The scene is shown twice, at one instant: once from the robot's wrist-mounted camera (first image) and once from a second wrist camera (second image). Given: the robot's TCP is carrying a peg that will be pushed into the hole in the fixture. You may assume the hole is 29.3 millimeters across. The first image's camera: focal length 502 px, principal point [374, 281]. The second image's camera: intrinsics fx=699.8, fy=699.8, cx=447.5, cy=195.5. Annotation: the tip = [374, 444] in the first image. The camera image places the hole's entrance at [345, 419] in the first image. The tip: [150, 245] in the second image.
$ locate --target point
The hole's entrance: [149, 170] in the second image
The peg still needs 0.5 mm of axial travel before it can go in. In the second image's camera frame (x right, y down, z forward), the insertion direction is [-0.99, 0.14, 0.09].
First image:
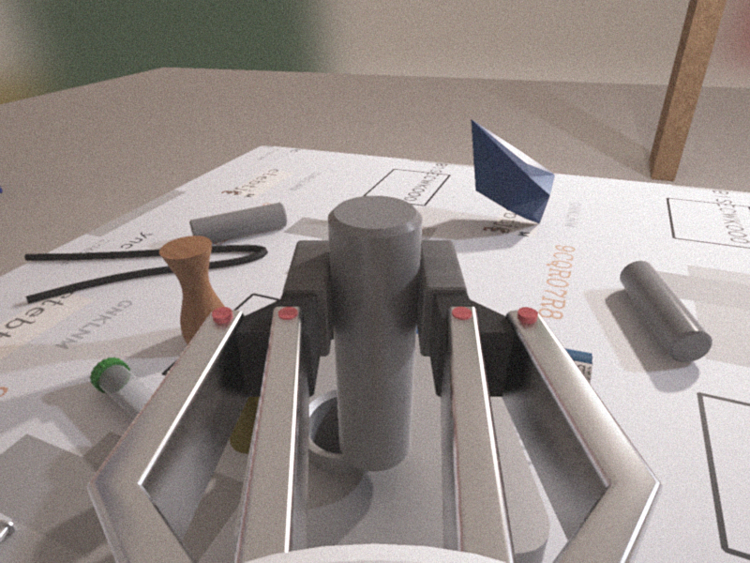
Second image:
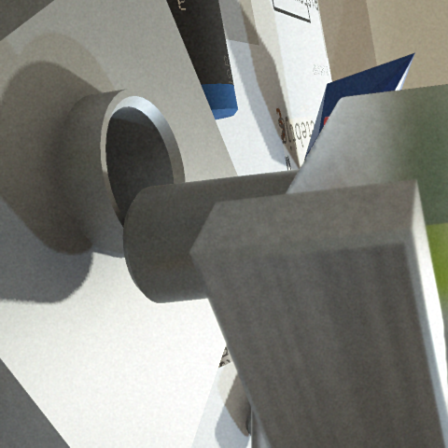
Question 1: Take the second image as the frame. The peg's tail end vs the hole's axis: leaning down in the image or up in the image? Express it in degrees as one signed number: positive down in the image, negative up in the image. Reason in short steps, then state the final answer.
Tip at [150, 245]
10 mm back along its center line: [195, 240]
If it were straight, that would be at [194, 239]
The difference has a component of 1.4 px down in the image
At about 4.67 px/mm, that's 1.4 / 4.67 = 0.3 mm
Its tail end leans asin(0.3 / 10) = 2° that way, so its tip points up in the image
=> 2
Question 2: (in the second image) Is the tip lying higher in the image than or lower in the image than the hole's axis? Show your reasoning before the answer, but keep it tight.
Tip at [150, 245], hole at [149, 170]
Gap along the axis ≈ 0.5 mm
Pushed straight in, it lands at [147, 245]
Its miss has a component of 74.1 px down in the image
Scale that way ≈ 4.58 px/mm
Offset = 74.1 / 4.58 = 16.2 mm
=> Lower
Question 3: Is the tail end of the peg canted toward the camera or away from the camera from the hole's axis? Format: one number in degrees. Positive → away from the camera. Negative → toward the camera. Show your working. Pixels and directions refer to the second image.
Tip at [150, 245]
10 mm back along its center line: [195, 240]
If it were straight, that would be at [194, 239]
The difference has a component of 0.4 px away from the camera
At about 2.14 px/mm, that's 0.4 / 2.14 = 0.2 mm
Its tail end leans asin(0.2 / 10) = 1° that way, so its tip points toward the camera
=> 1
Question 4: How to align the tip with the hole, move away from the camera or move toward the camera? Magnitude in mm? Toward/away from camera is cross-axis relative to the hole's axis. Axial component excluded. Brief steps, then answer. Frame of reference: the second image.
The second image: tip at [150, 245], hole at [149, 170]
The first image: tip at [374, 444], hole at [345, 419]
Let g be the gap along the axis, d the offset away from the second image's camera, and s the offset downward in the second image
s ≈ 16.2 mm
In the second image it looks -2.7 mm out along the axis: 0.89 g + 0.46 d - 0.03 s = -2.7
In the first image it looks 9.7 mm across the axis (right is positive): 0.58 d + 0.81 s = 9.7
Solving: g = 0.6 mm, d = -5.9 mm
=> Away, 5.9 mm
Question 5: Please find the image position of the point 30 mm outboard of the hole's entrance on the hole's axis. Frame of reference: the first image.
[339, 358]
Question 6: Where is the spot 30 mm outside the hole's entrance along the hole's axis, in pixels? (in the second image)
[279, 150]
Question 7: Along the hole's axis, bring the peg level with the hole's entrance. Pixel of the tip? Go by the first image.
[375, 445]
